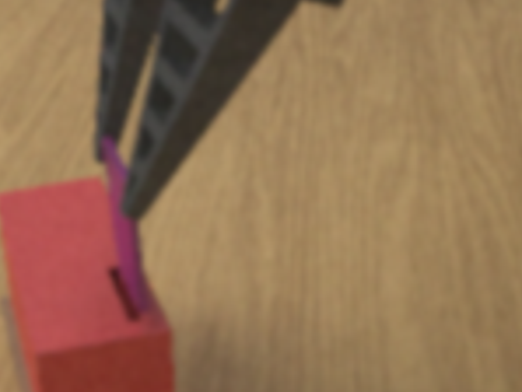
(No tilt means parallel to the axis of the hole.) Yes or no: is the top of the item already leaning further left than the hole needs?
yes

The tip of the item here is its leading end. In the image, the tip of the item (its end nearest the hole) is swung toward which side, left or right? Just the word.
right

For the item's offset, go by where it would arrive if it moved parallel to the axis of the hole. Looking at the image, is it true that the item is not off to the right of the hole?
No
